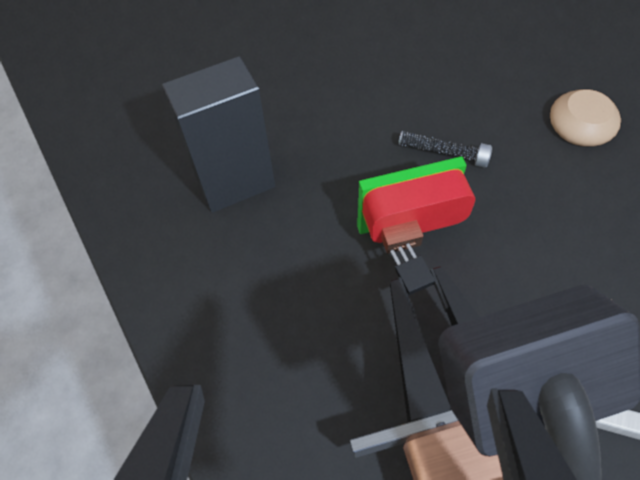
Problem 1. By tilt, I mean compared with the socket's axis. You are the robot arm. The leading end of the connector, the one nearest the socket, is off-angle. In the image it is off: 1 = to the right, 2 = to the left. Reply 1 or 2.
2
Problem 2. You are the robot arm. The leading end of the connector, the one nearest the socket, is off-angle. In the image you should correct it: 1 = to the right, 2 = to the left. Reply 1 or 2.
1
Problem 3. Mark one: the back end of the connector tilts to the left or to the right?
right
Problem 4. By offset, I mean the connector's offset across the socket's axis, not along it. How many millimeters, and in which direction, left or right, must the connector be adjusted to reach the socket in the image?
3 mm, right
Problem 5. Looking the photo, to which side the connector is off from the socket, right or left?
Left
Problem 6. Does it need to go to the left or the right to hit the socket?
right
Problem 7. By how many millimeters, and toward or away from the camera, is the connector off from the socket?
3 mm toward the camera.
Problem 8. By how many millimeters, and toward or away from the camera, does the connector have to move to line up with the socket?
3 mm away from the camera.
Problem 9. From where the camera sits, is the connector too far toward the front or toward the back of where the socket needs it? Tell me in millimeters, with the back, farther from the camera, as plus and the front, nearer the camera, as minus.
-3 mm
